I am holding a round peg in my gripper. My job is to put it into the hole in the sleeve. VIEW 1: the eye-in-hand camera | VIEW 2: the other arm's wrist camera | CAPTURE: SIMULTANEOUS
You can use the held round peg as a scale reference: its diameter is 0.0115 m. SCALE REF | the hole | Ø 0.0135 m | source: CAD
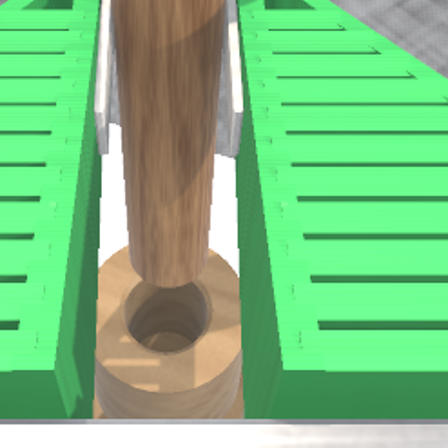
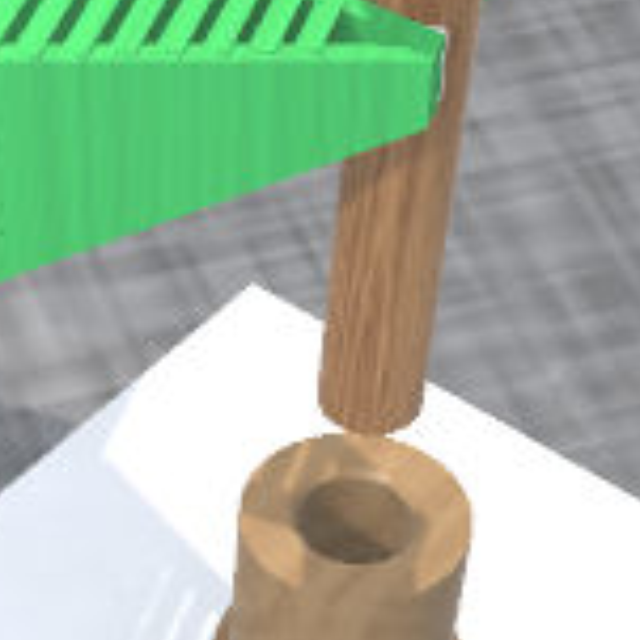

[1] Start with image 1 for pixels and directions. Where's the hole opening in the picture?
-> (165, 309)
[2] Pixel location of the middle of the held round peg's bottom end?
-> (168, 250)
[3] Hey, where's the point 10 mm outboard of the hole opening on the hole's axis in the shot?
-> (165, 279)
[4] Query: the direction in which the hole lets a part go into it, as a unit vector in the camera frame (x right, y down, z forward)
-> [0.00, 0.67, 0.74]
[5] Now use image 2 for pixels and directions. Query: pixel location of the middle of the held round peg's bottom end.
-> (370, 397)
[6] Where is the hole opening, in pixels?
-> (355, 515)
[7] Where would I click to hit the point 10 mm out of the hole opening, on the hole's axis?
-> (363, 452)
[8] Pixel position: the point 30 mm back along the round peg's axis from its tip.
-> (398, 171)
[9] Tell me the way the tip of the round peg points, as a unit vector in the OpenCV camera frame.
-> [-0.01, 0.56, 0.83]
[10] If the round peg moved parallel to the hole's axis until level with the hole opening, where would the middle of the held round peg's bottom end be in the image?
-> (355, 518)
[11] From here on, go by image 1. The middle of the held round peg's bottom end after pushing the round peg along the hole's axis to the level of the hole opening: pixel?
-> (168, 308)
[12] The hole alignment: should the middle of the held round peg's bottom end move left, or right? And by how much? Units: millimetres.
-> left, 0.5 mm
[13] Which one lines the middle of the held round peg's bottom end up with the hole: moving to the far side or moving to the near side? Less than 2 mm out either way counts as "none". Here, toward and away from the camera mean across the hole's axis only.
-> none
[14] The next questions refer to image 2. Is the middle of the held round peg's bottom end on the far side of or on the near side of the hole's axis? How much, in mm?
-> near side, 0.5 mm
